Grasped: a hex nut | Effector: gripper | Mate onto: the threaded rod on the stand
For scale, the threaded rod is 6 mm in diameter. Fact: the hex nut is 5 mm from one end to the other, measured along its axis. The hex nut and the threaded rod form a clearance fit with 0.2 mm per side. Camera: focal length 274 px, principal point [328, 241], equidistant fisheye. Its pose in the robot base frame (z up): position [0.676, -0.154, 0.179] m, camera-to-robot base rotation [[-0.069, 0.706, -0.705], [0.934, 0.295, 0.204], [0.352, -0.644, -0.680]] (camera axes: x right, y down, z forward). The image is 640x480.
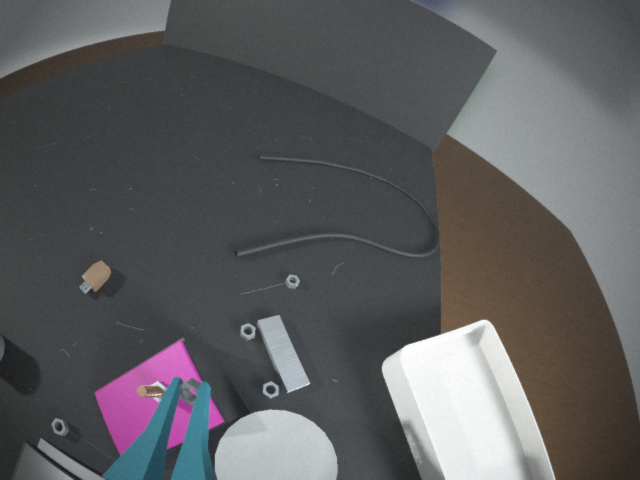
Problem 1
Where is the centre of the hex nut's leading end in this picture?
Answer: [195, 388]

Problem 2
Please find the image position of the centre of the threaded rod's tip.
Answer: [141, 391]

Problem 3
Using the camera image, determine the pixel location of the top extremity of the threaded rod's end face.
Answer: [140, 385]

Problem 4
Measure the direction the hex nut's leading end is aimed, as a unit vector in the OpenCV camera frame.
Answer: [0.03, 0.00, 1.00]

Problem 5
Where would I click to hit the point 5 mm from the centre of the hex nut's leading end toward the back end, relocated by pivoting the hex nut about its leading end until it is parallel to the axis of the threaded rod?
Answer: [190, 389]

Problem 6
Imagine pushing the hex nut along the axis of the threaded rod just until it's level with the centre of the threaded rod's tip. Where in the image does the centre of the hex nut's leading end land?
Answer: [201, 388]

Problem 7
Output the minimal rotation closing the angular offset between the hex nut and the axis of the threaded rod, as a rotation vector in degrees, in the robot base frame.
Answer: [0, -27, -10]

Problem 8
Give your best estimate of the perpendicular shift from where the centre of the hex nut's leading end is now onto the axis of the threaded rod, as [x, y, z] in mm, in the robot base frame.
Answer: [9.4, -28.7, -13.1]

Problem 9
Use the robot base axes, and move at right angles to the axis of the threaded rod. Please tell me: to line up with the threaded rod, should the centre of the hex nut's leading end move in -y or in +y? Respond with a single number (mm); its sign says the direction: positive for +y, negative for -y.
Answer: -29

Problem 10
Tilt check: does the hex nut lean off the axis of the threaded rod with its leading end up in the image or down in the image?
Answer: Up

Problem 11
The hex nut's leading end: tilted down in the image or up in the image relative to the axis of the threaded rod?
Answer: Up

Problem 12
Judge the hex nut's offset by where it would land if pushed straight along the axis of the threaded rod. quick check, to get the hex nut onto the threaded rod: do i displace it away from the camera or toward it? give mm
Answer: away from the camera, 33 mm

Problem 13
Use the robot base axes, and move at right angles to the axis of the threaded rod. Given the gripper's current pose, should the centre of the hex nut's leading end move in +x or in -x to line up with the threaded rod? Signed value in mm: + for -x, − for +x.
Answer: -9
